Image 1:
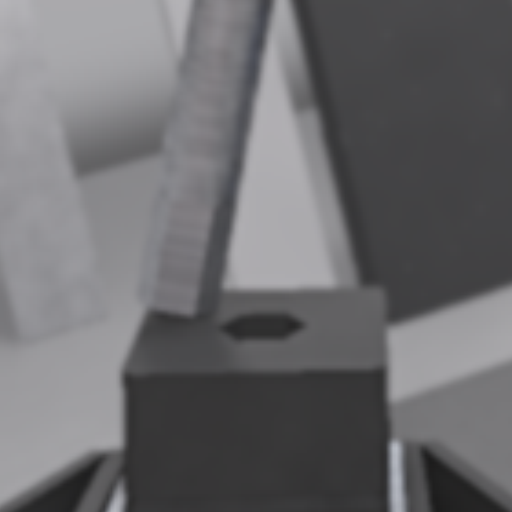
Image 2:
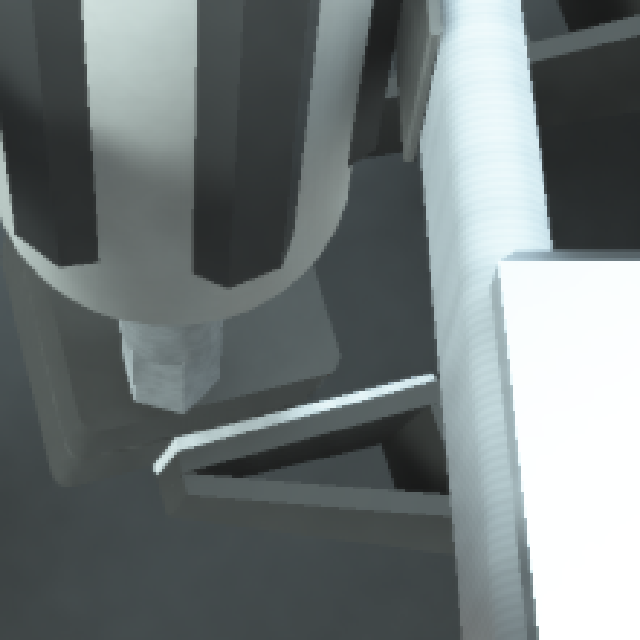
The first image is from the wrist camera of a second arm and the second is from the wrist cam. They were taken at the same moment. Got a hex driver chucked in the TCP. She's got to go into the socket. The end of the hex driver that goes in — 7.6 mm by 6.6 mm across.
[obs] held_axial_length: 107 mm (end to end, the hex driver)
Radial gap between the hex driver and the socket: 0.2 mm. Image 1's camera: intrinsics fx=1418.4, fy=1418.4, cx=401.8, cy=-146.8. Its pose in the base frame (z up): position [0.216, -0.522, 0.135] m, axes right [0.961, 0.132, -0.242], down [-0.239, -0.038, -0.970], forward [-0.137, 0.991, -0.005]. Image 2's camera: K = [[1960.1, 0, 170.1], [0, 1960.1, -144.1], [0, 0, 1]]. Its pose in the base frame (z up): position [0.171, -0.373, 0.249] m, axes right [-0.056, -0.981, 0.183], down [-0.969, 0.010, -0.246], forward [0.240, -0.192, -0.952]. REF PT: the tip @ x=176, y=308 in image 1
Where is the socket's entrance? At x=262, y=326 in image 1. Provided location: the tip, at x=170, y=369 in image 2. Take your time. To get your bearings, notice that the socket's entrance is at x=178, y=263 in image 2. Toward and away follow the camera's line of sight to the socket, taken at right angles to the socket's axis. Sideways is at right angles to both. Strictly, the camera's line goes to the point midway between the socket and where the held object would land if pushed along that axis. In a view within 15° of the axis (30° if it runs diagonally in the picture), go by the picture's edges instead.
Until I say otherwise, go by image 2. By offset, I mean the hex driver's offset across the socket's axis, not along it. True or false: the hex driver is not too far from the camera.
True
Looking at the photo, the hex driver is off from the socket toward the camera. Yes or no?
Yes
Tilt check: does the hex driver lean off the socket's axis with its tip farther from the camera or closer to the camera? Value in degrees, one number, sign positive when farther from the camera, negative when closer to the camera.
-4
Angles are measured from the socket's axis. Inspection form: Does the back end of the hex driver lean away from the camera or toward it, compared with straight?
The back end leans 4° away from the camera.
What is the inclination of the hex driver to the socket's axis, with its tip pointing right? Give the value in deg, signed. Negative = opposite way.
11
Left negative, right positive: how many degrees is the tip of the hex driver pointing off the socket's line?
11°
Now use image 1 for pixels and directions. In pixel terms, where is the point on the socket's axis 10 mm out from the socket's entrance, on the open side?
x=261, y=213
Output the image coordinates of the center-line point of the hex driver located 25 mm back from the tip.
x=227, y=32
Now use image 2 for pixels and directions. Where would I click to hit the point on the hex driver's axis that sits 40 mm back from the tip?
x=170, y=104
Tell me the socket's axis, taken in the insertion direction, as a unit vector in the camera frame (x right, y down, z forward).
[-0.14, 0.46, 0.87]
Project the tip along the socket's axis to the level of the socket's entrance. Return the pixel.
x=169, y=371
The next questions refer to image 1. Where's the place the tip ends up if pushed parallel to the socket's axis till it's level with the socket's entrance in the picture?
x=176, y=317
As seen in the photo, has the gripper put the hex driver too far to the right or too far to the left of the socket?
It has put it too far to the left.
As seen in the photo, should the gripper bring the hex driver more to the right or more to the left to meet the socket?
It should bring it more to the right.
